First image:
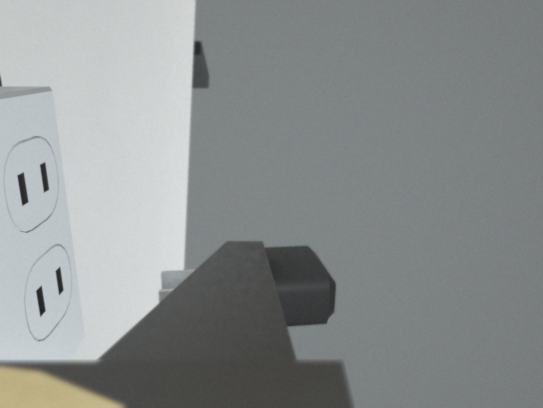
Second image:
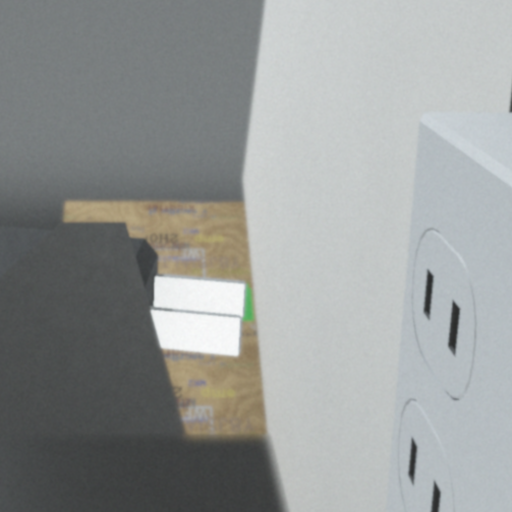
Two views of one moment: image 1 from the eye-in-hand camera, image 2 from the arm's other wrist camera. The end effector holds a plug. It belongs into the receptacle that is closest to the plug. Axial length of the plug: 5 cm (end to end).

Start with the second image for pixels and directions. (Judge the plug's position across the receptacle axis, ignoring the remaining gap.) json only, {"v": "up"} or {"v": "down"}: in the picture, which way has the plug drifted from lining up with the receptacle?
{"v": "down"}
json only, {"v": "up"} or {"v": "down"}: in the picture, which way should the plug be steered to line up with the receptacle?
{"v": "up"}
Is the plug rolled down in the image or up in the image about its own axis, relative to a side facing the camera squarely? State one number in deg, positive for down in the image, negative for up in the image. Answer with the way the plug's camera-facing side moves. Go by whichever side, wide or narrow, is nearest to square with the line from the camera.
26.6
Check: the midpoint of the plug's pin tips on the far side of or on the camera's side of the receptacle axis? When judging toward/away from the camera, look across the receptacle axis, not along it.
camera's side
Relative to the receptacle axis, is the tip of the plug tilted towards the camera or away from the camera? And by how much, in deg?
towards, 7.5 degrees
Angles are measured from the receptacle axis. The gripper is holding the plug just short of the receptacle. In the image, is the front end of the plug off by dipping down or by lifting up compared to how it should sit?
down
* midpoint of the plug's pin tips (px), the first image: (159, 290)
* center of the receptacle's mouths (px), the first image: (50, 290)
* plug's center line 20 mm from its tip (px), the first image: (227, 287)
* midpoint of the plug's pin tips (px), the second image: (243, 316)
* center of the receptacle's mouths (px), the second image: (440, 310)
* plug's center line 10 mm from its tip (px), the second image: (182, 311)
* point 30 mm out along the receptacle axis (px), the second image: (258, 309)
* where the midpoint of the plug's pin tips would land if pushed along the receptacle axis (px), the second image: (443, 317)
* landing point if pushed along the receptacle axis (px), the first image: (48, 291)
